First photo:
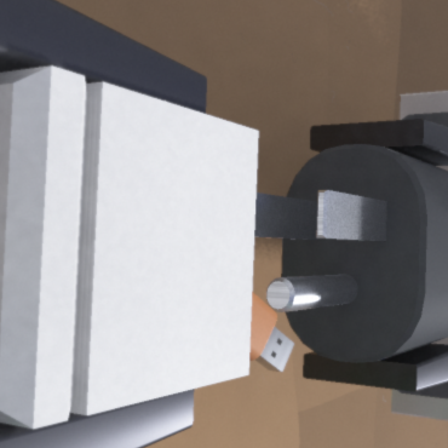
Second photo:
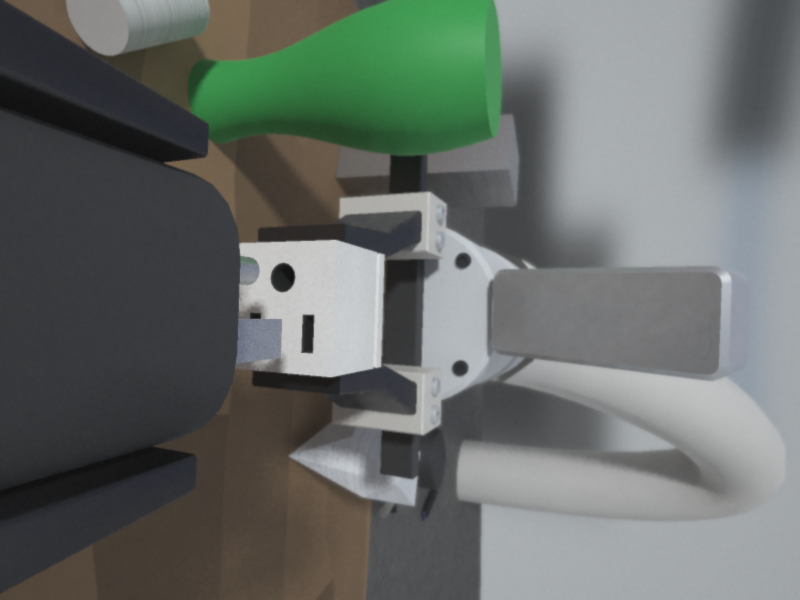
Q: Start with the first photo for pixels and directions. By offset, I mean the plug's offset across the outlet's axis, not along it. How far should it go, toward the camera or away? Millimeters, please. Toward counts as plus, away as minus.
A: -4 mm
